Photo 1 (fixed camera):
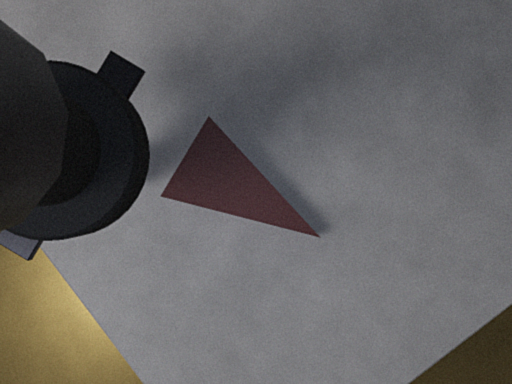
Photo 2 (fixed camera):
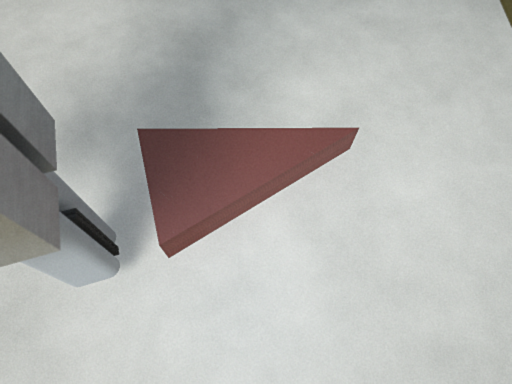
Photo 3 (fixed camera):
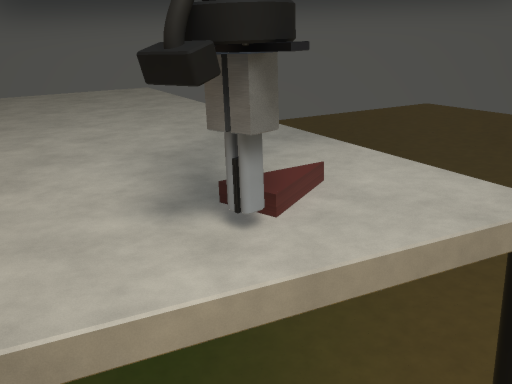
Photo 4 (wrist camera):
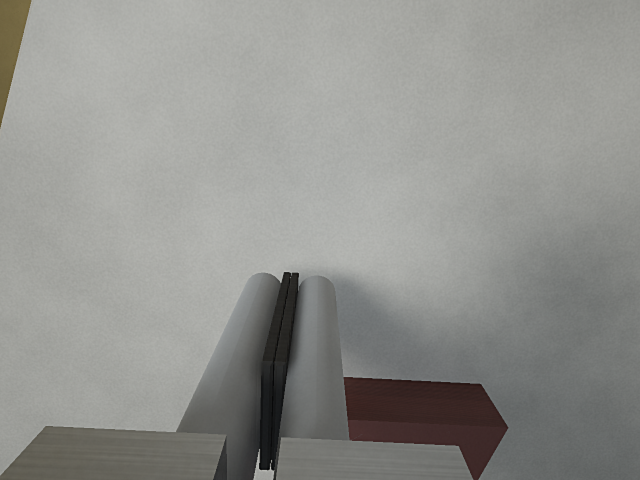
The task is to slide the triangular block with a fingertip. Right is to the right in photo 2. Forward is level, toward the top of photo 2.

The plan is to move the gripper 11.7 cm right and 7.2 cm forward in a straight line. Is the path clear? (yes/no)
no
